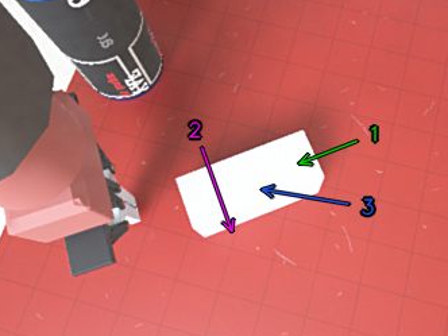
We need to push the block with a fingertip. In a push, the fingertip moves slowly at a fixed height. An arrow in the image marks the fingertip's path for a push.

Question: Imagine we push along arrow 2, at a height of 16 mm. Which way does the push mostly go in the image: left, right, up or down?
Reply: down

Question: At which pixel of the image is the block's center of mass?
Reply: [251, 185]

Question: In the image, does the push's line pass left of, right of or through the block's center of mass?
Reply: Left of it

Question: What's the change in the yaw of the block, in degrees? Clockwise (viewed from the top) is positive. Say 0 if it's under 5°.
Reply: -52
